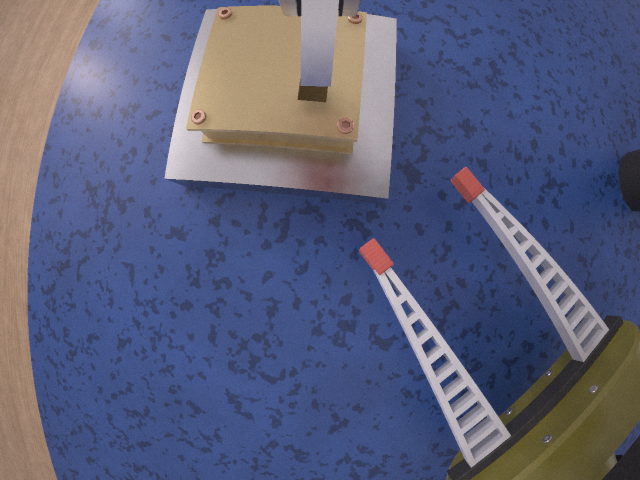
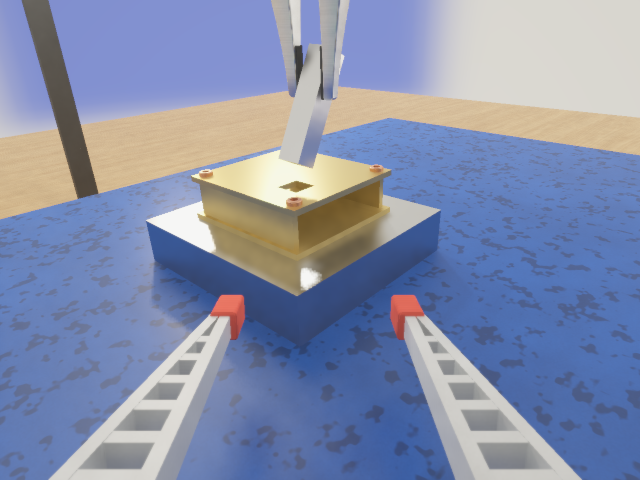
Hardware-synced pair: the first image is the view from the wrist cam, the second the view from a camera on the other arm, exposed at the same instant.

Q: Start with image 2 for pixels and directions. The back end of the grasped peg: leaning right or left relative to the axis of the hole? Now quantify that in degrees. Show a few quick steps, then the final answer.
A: Tip at [295, 163]
30 mm back along its center line: [313, 98]
If it were straight, that would be at [291, 95]
The difference has a component of 22.0 px right
At about 2.29 px/mm, that's 22.0 / 2.29 = 9.6 mm
Its back end leans asin(9.6 / 30) = 19° that way, so its tip points left
Final answer: right, 19 degrees
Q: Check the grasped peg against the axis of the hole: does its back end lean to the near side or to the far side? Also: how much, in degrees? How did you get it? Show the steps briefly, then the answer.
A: If it were straight, the grasped peg would be seen about 74° from end-on
It's seen about 92° from end-on
Its back end leans 92 - 74 = 18° to the far side, so its tip points to the near side
Final answer: far side, 18 degrees
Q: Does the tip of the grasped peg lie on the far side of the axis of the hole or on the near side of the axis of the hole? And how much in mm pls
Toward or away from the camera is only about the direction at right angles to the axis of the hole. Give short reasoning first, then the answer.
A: Image 2: tip at [295, 163], hole at [296, 186]
Image 1: tip at [315, 77], hole at [313, 88]
Let g be the gap along the axis, d the offset away from image 2's camera, and s the offset to the right in image 2
s ≈ 0.4 mm
In image 2 it looks 10.2 mm out along the axis: 0.94 g + 0.33 d = 10.2
In image 1 it looks 1.1 mm across the axis (right is positive): -0.61 d + 0.79 s = 1.1
Solving: g = 11.3 mm, d = -1.3 mm
Final answer: near side, 1.3 mm
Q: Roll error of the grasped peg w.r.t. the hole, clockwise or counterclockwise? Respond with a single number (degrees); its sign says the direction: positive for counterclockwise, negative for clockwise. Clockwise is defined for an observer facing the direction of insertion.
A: 6
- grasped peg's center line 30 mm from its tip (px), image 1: [319, 10]
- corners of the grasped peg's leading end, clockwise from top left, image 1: [301, 69], [329, 70], [330, 86], [300, 85]
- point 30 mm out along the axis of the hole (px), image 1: [311, 51]
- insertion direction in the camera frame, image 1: [0.00, 0.00, 1.00]
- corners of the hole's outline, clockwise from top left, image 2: [277, 187], [296, 180], [314, 185], [296, 192]
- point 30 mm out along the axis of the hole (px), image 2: [292, 121]
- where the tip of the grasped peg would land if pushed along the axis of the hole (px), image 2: [296, 187]
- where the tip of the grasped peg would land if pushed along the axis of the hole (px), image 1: [315, 90]
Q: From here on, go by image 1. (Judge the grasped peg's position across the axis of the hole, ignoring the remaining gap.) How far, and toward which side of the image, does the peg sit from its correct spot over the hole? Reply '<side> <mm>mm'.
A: right 1.1mm
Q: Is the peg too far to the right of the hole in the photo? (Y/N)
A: Y
